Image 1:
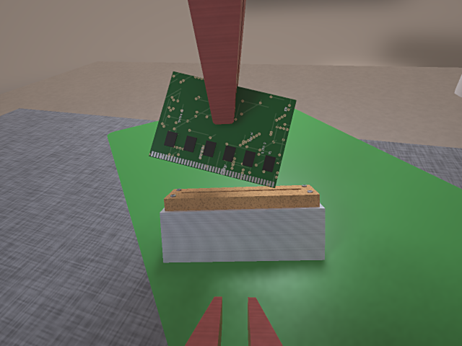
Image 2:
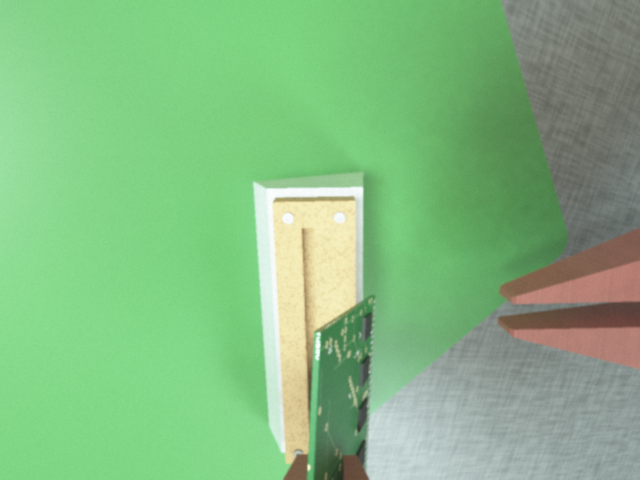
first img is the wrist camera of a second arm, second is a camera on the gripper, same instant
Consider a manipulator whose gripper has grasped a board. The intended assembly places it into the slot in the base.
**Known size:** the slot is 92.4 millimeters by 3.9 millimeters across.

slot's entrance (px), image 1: (240, 190)
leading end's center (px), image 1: (211, 172)
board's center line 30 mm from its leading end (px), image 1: (222, 130)
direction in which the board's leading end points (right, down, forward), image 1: [-0.25, 0.96, -0.08]
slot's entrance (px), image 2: (311, 345)
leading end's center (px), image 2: (366, 422)
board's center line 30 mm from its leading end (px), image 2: (345, 463)
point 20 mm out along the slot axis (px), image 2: (308, 376)
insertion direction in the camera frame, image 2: [0.03, -0.29, 0.96]
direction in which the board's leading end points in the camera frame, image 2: [0.30, -0.01, 0.95]
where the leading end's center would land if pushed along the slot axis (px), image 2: (363, 389)
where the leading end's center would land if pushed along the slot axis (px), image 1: (212, 198)
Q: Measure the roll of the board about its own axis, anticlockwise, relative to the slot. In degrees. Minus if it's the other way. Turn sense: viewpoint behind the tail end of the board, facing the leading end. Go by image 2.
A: -1.3
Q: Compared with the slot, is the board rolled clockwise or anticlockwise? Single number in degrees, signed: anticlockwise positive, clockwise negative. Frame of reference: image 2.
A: -1.3
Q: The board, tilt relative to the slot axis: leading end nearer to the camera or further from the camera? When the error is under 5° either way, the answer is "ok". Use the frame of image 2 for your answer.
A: further
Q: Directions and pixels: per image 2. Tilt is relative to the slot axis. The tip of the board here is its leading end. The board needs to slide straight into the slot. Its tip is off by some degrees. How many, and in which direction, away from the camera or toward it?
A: 16.9 degrees, away from the camera.
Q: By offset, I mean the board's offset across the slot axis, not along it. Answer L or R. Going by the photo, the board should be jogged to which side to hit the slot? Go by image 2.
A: L
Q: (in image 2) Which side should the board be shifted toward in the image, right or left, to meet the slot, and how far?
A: Left, 19.9 mm
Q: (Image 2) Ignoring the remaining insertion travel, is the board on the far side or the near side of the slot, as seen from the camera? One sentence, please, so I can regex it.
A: It is on the far side.
